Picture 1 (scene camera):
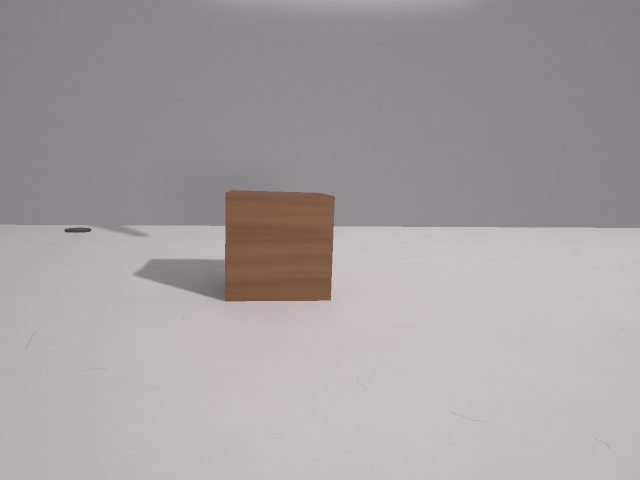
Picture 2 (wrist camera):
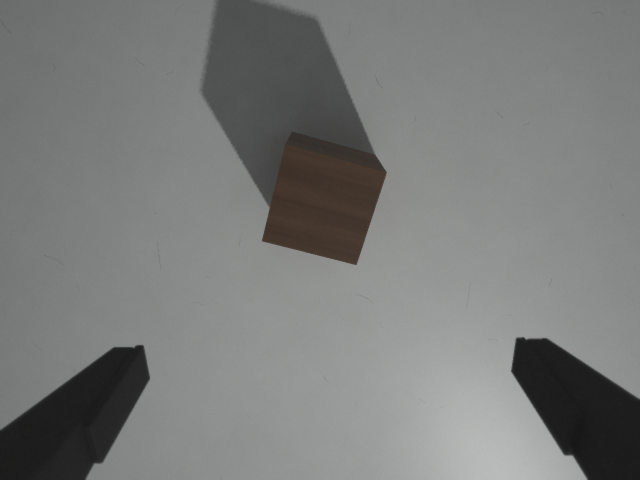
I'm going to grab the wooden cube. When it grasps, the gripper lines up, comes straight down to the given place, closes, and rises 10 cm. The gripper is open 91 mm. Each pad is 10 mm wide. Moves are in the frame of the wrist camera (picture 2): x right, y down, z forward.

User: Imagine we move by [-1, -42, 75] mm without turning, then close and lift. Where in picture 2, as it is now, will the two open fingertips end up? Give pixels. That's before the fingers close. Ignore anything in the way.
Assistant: [214, 211] and [432, 205]

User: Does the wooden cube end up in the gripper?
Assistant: No

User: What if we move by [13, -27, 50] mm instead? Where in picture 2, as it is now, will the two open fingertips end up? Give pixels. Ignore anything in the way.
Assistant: [237, 249] and [488, 243]

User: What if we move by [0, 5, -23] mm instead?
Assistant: [102, 420] and [563, 411]
